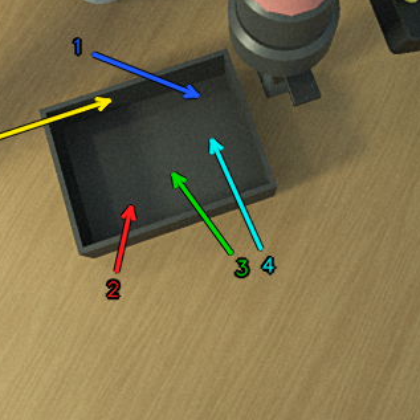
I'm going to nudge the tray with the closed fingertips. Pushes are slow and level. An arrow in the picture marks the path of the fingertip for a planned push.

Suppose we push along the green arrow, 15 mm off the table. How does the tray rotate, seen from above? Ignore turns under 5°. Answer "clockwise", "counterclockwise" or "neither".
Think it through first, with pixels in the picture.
The push goes from [230, 252] to [174, 174].
In the picture, it goes mostly up.
The center of mass is at [161, 156].
The push's line passes through the center of mass.
Pushing up, through the center of mass, slides it with almost no turn.
Answer: neither
